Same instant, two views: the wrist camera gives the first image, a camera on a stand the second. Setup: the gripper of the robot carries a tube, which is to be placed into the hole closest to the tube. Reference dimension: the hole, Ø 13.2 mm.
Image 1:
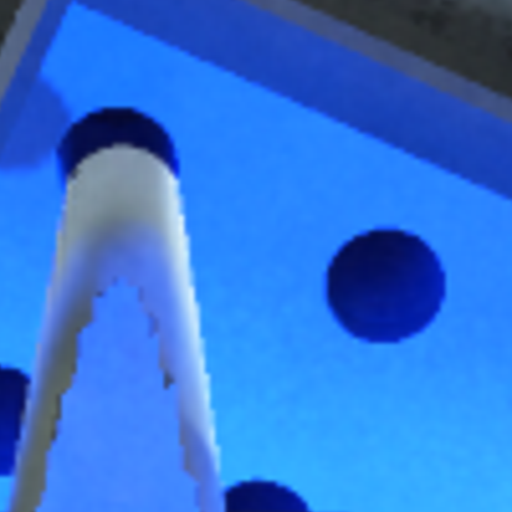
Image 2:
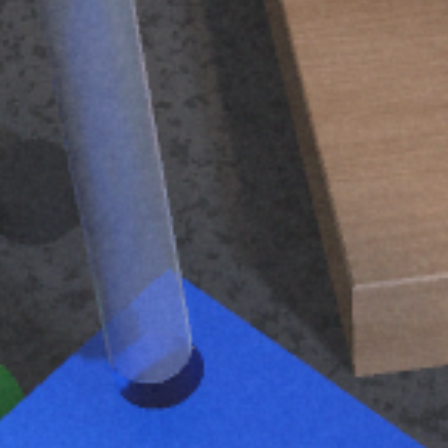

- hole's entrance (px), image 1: [116, 166]
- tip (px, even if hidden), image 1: [122, 202]
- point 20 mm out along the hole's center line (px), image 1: [117, 223]
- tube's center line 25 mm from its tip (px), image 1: [121, 261]
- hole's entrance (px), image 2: [158, 370]
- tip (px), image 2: [150, 353]
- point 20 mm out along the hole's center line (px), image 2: [137, 285]
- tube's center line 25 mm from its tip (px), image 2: [127, 229]
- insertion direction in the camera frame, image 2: [0.18, 0.73, 0.66]
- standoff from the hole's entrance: 7.0 mm
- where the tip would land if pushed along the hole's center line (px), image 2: [157, 382]
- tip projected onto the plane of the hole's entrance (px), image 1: [121, 183]
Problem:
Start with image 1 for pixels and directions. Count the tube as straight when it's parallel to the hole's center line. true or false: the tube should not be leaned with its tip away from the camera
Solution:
true
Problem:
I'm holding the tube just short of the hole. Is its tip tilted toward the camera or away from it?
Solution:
Away from the camera.
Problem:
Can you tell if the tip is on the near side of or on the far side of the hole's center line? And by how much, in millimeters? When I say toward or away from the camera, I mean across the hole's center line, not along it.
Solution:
1.9 mm to the far side
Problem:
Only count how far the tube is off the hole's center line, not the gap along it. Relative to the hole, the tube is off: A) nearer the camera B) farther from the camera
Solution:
B
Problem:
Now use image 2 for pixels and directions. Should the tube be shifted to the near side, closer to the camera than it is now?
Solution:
No
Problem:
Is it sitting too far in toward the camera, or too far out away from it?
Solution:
Too far in toward the camera
